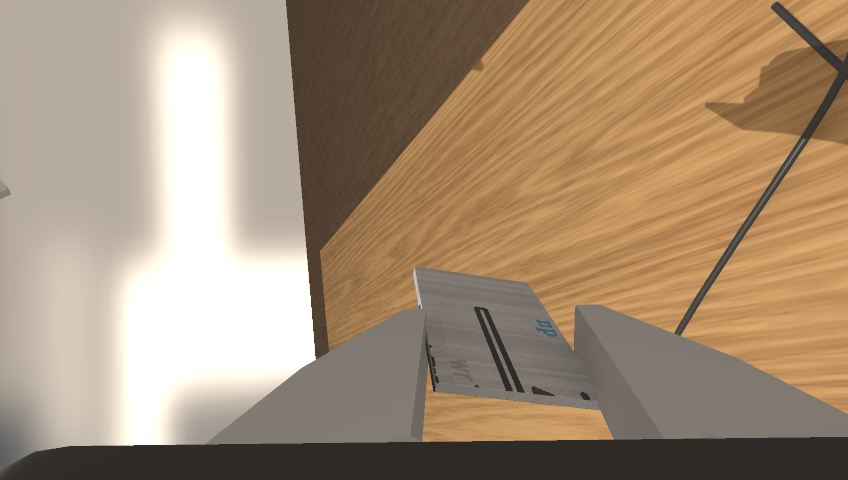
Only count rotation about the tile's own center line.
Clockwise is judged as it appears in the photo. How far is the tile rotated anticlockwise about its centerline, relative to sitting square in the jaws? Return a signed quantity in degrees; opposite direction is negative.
-14
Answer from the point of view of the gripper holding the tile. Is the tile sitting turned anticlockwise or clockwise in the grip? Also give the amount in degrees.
clockwise, 14 degrees
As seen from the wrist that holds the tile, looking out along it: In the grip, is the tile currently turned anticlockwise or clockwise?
clockwise
